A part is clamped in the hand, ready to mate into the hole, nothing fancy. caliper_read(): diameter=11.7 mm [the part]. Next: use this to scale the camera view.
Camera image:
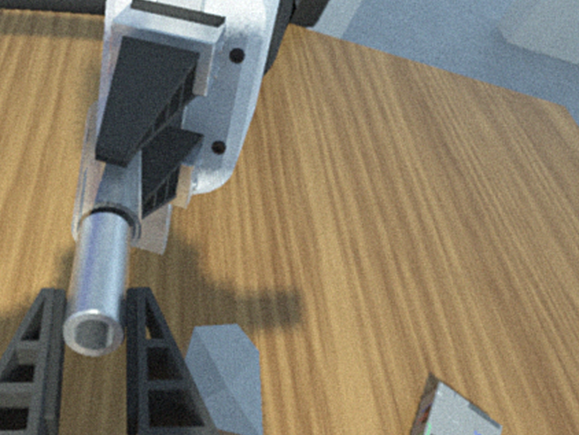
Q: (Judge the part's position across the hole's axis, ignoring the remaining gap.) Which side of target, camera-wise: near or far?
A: Near.

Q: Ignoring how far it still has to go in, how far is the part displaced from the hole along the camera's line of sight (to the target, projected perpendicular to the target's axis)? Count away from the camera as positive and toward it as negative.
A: -3.4 mm

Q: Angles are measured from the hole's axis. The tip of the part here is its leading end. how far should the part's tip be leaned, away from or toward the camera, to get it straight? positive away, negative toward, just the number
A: -2°

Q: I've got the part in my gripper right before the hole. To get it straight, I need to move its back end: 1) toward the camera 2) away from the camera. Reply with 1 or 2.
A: 2

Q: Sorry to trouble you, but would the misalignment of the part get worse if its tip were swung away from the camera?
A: Yes
